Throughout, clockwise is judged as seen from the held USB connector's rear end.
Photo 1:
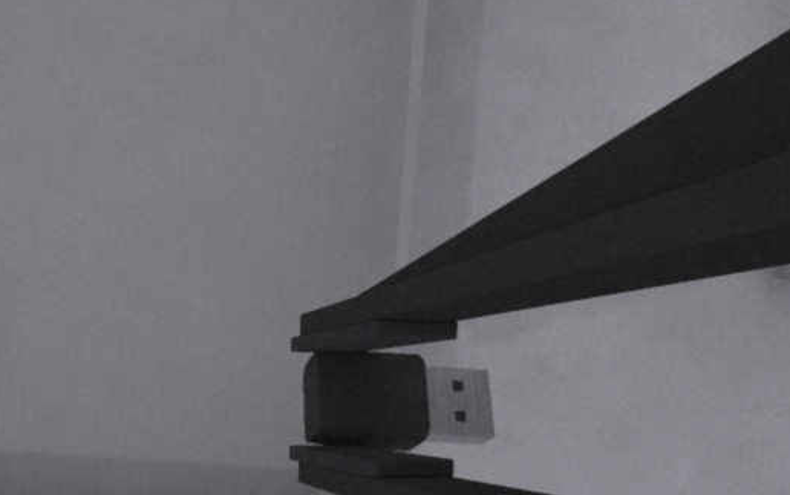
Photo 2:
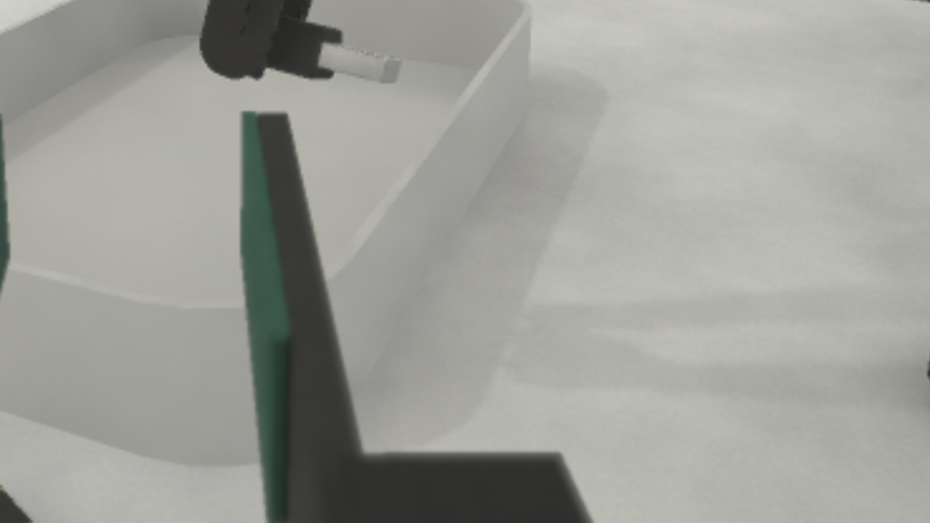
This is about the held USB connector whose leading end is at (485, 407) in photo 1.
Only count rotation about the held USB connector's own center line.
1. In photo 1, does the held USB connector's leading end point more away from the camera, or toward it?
Away
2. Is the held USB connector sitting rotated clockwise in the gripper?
No
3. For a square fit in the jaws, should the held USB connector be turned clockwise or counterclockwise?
Clockwise
